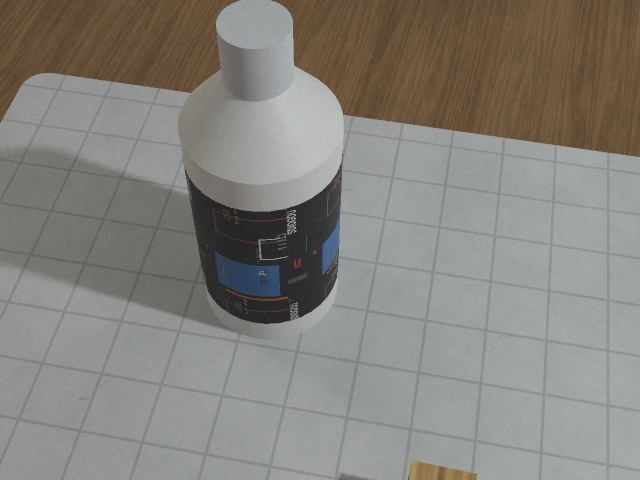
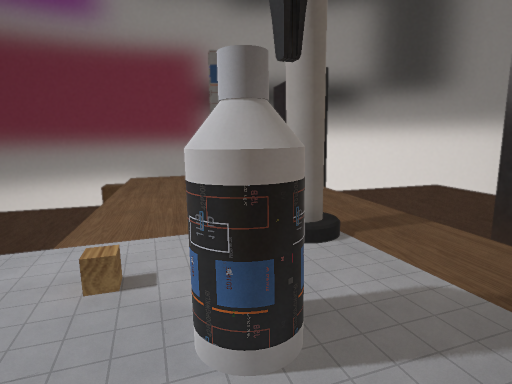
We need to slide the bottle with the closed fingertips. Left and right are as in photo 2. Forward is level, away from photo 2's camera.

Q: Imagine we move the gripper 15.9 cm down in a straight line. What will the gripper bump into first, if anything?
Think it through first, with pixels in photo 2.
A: Path of the gripper's tip: [288, 60] to [288, 365]
Height above the table: 15.9 cm to 0.0 cm
After 3.7 cm, a finger hits the bottle at [280, 140].
Answer: The bottle
